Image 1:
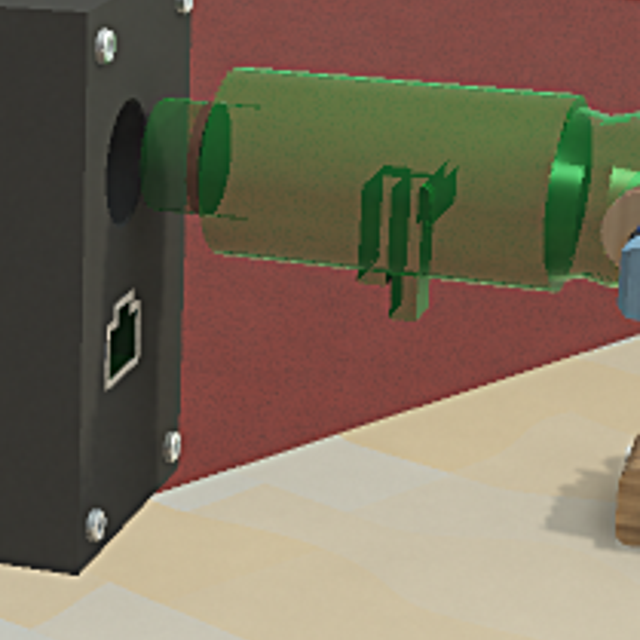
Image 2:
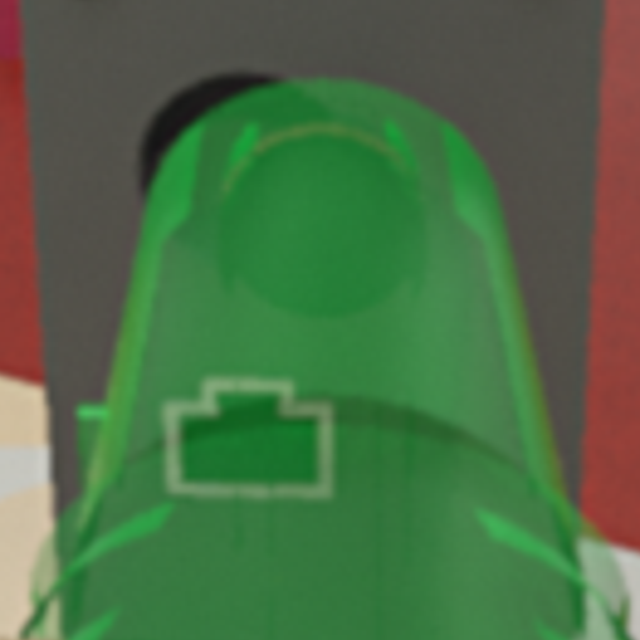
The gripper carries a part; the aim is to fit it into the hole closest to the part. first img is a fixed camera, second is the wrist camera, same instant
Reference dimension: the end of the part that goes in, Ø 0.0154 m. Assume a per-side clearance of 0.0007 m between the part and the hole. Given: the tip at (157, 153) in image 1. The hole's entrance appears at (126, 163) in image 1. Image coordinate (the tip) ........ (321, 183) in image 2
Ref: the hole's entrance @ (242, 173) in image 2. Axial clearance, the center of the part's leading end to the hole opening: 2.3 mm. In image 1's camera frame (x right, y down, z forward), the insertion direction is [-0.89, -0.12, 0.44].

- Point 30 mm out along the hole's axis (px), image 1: (347, 183)
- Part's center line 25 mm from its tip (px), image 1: (338, 171)
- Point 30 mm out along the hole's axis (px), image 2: (232, 351)
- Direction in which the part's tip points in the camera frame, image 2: [0.12, -0.34, 0.93]
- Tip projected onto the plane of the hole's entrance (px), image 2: (321, 172)
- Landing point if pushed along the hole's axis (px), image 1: (141, 152)

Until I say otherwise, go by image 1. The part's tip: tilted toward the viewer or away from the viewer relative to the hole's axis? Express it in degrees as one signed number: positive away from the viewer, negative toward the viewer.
1

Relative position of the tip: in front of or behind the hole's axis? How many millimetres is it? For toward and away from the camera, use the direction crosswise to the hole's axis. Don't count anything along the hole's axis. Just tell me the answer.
6.1 mm behind

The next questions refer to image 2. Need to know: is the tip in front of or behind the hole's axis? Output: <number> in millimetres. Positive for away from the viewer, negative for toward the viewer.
-0.1

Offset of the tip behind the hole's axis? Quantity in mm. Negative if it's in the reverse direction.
-0.1
